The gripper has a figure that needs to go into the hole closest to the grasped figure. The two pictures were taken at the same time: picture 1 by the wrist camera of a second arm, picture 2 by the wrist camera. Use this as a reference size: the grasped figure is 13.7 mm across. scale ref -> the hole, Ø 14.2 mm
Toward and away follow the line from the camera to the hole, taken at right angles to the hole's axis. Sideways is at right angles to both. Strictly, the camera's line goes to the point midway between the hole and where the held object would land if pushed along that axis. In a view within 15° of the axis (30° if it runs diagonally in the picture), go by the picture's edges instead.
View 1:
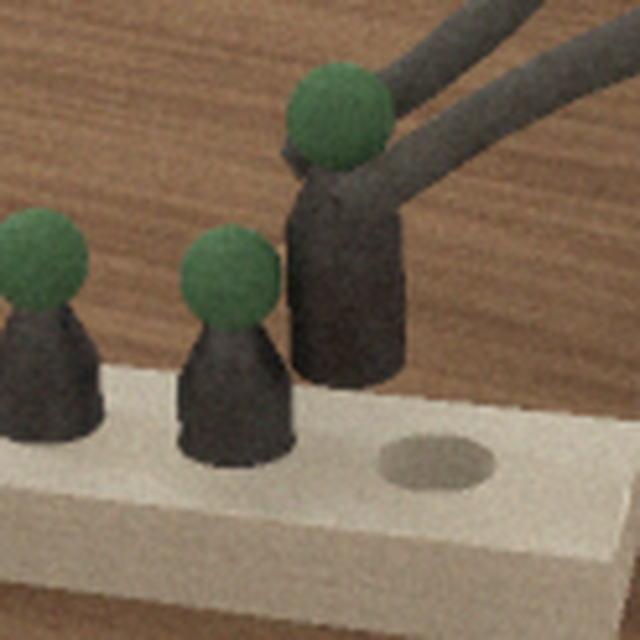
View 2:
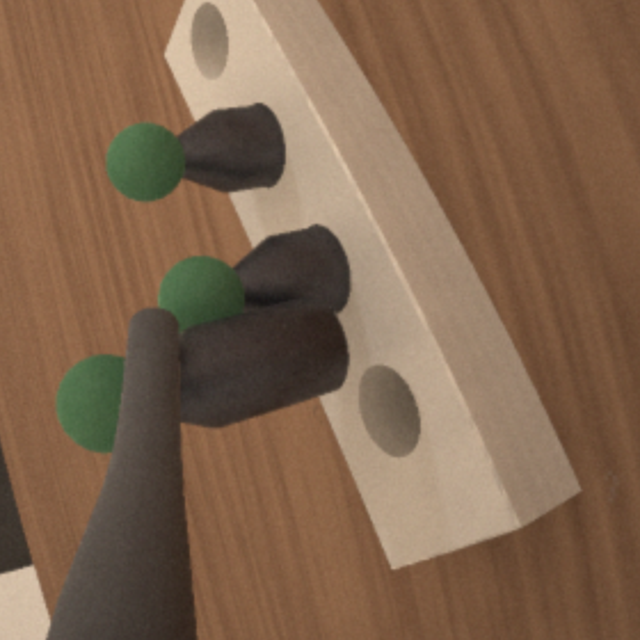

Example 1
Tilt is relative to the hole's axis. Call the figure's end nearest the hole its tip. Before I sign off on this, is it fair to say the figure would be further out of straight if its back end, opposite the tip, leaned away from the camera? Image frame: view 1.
No
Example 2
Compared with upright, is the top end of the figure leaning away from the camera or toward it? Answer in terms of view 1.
toward
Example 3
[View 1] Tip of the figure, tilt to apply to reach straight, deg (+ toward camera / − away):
2°
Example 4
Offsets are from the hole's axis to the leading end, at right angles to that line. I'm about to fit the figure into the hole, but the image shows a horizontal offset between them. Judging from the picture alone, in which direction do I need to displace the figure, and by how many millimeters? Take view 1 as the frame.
Right, 10.1 mm.
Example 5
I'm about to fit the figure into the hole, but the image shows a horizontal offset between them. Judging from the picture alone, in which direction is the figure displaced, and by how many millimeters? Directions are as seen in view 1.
Left, 10.1 mm.
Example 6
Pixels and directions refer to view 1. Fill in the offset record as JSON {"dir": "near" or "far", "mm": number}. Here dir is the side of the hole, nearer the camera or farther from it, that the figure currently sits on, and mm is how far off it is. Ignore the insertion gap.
{"dir": "far", "mm": 7.4}
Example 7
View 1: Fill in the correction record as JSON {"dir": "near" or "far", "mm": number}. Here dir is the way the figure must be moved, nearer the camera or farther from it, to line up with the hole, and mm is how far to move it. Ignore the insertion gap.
{"dir": "near", "mm": 7.4}
